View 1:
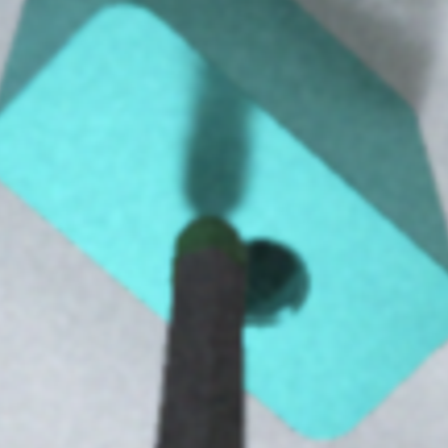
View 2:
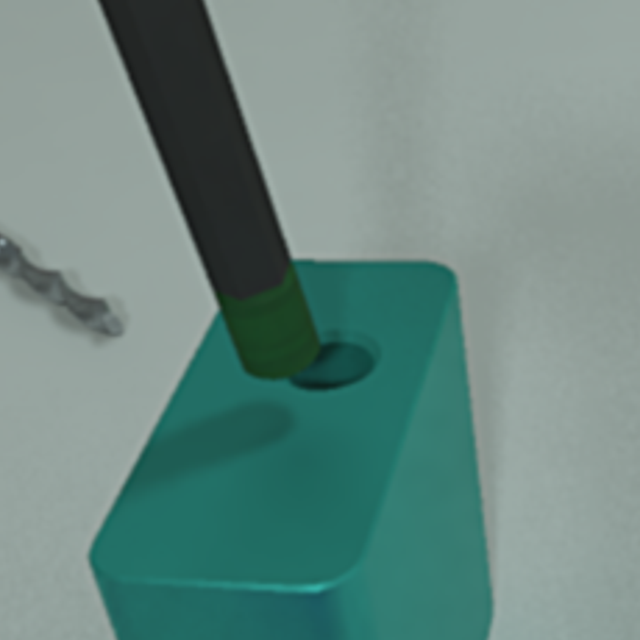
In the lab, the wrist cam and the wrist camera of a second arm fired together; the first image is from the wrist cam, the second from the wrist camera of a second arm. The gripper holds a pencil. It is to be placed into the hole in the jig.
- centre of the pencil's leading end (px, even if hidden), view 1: (209, 249)
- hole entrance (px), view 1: (260, 283)
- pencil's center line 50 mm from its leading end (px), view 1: (201, 410)
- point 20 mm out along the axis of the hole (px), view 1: (264, 359)
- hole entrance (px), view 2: (328, 359)
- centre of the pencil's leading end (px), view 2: (283, 358)
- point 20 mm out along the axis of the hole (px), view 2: (302, 217)
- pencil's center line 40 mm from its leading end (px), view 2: (168, 47)
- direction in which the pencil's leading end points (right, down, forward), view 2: [0.20, 0.67, 0.71]
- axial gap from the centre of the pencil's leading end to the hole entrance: 7.5 mm
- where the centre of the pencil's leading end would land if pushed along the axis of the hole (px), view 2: (293, 410)
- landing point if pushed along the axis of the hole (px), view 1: (209, 223)

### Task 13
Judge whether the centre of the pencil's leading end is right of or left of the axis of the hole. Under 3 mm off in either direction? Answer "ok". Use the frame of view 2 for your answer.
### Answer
left

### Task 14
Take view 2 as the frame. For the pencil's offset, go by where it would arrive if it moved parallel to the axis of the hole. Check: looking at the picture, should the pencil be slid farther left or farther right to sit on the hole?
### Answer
Farther right

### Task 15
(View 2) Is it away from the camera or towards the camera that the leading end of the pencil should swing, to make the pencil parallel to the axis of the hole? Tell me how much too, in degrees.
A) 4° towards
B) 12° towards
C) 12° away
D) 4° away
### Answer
A

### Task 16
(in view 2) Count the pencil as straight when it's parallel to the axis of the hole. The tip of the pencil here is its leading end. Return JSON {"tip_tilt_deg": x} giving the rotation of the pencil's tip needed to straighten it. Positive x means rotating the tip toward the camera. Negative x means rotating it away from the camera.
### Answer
{"tip_tilt_deg": 4}

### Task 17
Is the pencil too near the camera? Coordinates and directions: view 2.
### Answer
Yes
